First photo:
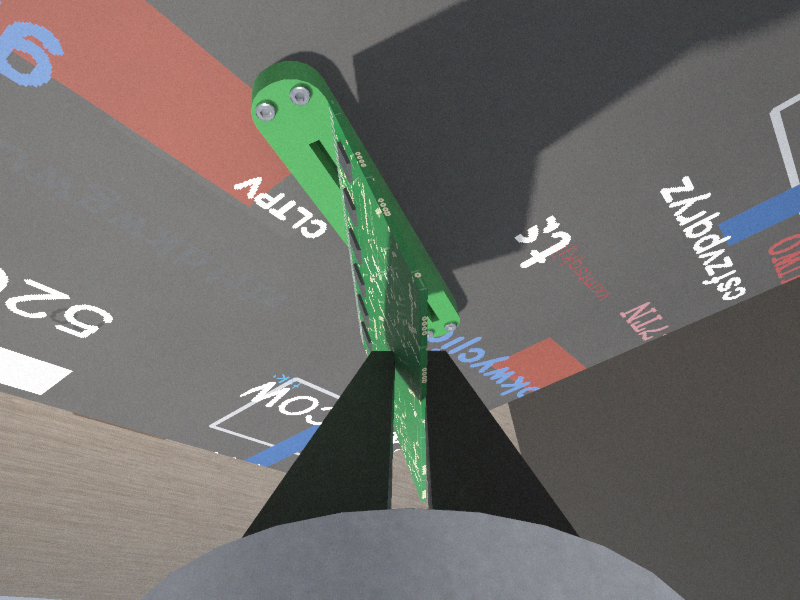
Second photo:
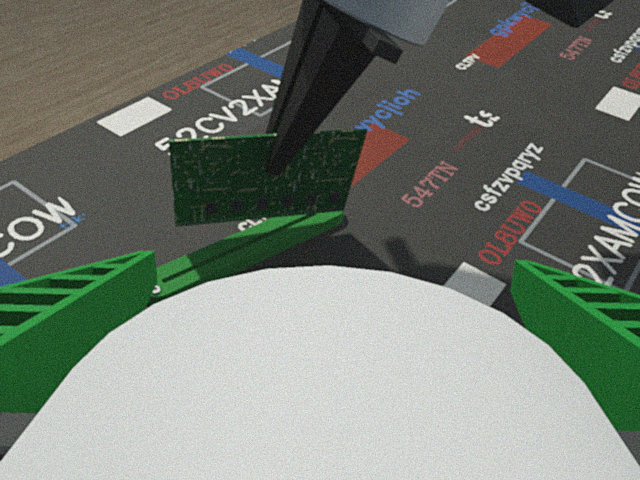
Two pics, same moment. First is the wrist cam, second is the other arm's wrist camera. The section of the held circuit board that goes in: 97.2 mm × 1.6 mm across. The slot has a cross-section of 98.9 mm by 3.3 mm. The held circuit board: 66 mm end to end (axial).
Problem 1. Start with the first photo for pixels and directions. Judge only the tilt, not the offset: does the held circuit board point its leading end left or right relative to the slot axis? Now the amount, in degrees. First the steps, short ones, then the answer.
Leading end at [350, 243]
50 mm back along its center line: [402, 370]
If it were straight, that would be at [363, 385]
The difference has a component of 40.5 px right
At about 3.89 px/mm, that's 40.5 / 3.89 = 10.4 mm
Its rear end leans asin(10.4 / 50) = 12° that way, so its leading end points left
=> left, 12°

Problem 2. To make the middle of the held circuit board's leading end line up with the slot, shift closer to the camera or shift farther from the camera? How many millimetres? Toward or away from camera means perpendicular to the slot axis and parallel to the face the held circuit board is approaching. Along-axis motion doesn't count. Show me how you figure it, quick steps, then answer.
The first photo: leading end at [350, 243], slot at [386, 249]
The second photo: leading end at [262, 217], slot at [243, 245]
Let g be the gap along the axis, d the offset away from the first photo's camera, and s the offset to the right in the first photo
s ≈ -11.5 mm
In the first photo it looks -3.3 mm out along the axis: 0.74 g + 0.67 d + 0.03 s = -3.3
In the second photo it looks 11.6 mm across the axis (right is positive): -0.99 d + 0.13 s = 11.6
Solving: g = 8.0 mm, d = -13.2 mm
=> farther, 13.2 mm

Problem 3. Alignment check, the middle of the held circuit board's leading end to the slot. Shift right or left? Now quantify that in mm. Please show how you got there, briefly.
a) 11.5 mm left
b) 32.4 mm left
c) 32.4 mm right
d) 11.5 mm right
Leading end at [350, 243], slot at [386, 249]
Gap along the axis ≈ 7.9 mm
Pushed straight in, it lands at [348, 225]
Its miss has a component of 35.1 px left
Scale that way ≈ 3.05 px/mm
Offset = 35.1 / 3.05 = 11.5 mm
=> d

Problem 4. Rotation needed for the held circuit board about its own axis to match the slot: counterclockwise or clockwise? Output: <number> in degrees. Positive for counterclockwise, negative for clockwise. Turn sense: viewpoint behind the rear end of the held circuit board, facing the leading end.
22

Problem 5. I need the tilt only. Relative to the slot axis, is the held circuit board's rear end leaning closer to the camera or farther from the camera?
closer

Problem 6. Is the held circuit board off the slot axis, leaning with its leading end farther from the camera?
yes

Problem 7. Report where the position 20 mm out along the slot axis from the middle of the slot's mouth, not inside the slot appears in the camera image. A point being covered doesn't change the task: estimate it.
[393, 295]

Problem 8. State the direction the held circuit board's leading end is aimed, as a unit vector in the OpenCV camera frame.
[-0.32, -0.72, 0.62]

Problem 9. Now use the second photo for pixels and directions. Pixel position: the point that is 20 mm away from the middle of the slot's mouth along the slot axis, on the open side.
[242, 218]

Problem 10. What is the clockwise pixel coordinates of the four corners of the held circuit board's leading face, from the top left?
[179, 224], [338, 209], [339, 211], [180, 226]

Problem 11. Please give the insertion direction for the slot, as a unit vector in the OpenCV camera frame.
[-0.05, 0.72, 0.69]

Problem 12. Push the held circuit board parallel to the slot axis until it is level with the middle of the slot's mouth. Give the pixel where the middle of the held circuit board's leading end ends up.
[262, 227]

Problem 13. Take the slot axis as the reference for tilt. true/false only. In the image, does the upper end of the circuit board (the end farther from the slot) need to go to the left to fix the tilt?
true

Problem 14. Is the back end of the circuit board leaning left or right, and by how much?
Right, 5°
